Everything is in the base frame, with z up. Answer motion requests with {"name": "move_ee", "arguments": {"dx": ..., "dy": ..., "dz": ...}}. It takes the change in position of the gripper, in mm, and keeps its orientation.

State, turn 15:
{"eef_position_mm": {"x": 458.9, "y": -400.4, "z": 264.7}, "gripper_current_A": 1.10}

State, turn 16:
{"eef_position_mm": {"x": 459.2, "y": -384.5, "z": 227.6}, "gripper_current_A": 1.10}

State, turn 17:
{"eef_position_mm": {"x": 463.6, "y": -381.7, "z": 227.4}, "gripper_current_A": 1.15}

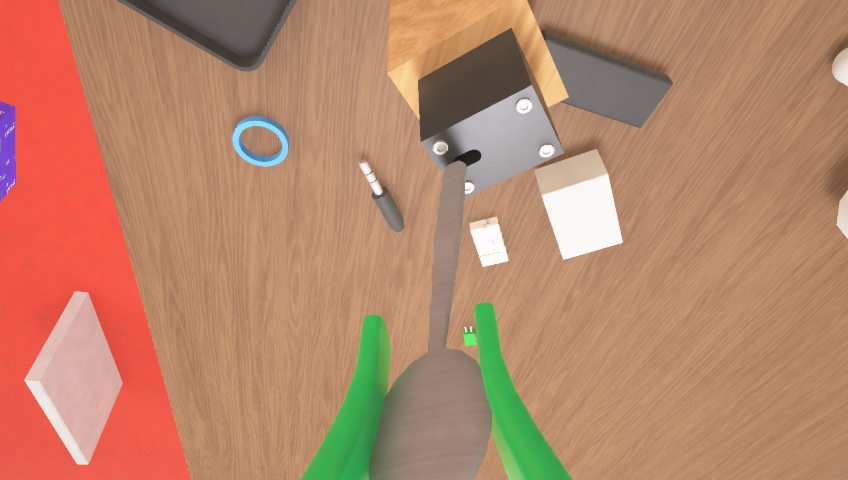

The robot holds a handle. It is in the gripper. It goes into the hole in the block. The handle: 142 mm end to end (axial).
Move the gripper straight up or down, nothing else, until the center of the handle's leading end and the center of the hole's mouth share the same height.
{"name": "move_ee", "arguments": {"dx": 0.0, "dy": 0.0, "dz": -0.4}}
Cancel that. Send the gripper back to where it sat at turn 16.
{"name": "move_ee", "arguments": {"dx": -4.4, "dy": -2.8, "dz": 0.2}}
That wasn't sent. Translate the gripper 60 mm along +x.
{"name": "move_ee", "arguments": {"dx": 60.0, "dy": 0.0, "dz": 0.0}}
